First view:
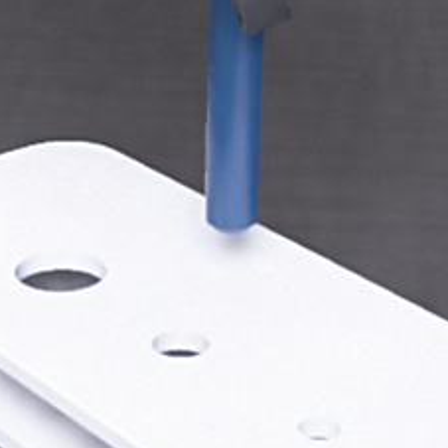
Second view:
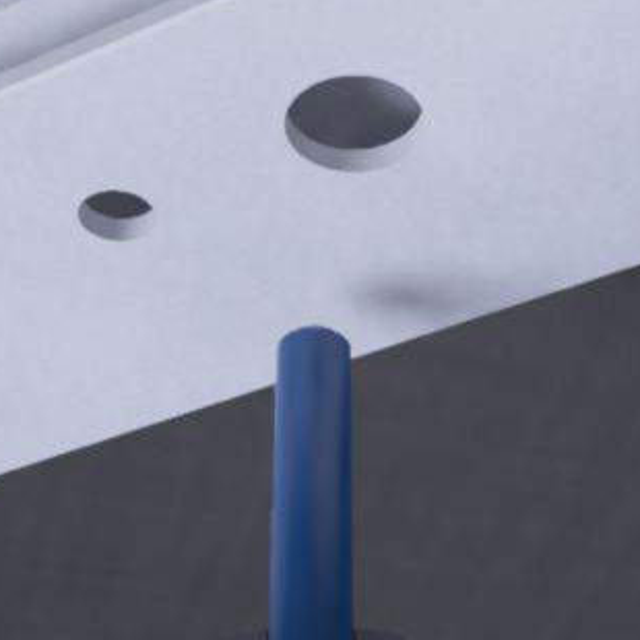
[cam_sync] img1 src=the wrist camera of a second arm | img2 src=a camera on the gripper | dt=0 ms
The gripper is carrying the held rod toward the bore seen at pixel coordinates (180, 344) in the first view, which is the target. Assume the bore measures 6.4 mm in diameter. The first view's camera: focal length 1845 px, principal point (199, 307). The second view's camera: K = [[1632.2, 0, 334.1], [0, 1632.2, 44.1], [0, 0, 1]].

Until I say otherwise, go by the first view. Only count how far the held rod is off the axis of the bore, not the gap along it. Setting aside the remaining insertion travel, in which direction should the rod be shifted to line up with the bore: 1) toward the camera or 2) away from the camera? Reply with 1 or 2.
1
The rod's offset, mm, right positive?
5.4 mm
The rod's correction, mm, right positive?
-5.4 mm
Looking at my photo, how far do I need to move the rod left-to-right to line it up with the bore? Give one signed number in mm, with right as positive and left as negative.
-5.4 mm
